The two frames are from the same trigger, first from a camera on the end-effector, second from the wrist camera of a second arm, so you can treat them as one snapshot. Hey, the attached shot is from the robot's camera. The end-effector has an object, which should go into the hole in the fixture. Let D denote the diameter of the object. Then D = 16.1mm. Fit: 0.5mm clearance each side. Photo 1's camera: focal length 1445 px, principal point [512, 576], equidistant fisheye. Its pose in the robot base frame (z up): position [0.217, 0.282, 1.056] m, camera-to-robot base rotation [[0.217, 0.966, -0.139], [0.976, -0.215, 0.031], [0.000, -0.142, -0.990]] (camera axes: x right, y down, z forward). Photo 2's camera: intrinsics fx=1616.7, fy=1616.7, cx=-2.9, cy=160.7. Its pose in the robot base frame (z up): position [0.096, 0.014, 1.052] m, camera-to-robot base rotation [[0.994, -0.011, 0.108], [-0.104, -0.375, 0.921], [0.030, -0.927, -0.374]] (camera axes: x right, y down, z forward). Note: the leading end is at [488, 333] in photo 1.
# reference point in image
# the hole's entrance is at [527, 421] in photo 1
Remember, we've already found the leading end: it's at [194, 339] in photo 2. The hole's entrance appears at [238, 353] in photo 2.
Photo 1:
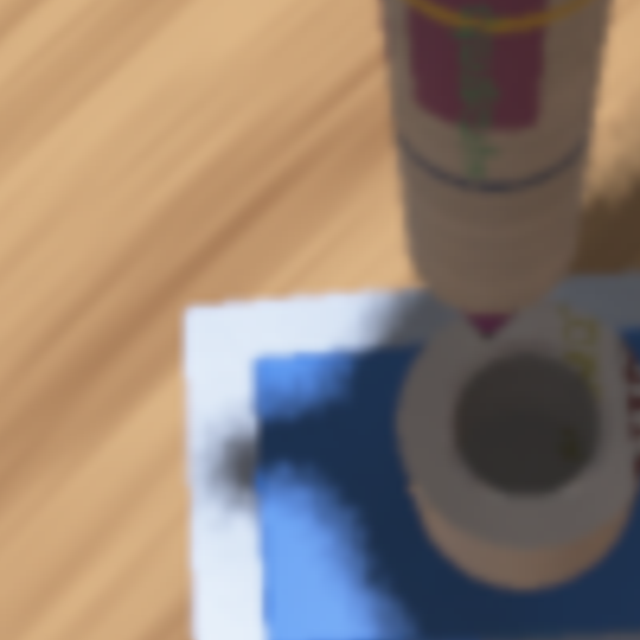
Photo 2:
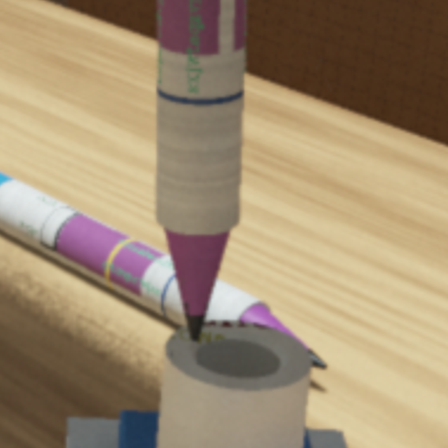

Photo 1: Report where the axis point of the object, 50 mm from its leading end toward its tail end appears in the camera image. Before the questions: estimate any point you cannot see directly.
[493, 108]

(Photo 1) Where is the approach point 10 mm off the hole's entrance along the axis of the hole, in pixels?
[528, 397]

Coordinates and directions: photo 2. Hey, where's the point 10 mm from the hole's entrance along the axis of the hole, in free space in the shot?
[242, 308]

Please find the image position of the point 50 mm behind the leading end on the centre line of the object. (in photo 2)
[200, 97]

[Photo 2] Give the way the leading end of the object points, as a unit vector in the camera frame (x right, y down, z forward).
[0.02, 0.94, 0.35]

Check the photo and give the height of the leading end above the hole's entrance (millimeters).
4.6 mm

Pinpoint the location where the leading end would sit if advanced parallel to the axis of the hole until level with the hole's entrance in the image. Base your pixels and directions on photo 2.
[193, 360]

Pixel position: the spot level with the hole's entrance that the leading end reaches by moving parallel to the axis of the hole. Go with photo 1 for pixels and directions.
[489, 345]

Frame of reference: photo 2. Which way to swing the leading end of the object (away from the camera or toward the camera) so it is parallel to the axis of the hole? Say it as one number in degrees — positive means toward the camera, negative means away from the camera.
-1.1

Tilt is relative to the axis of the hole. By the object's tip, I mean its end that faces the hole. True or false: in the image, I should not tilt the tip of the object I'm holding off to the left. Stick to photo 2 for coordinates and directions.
False

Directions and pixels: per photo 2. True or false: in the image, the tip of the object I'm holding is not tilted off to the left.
True

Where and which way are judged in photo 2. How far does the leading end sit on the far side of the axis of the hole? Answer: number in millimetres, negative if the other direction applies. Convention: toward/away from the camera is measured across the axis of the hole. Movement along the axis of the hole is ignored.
-4.8

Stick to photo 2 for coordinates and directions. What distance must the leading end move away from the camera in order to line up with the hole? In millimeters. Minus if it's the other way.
4.8

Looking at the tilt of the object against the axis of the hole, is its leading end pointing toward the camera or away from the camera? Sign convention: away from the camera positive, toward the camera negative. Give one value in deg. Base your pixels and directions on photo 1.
-3.2

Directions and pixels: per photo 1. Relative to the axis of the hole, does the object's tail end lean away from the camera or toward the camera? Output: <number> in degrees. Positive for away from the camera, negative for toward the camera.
3.2
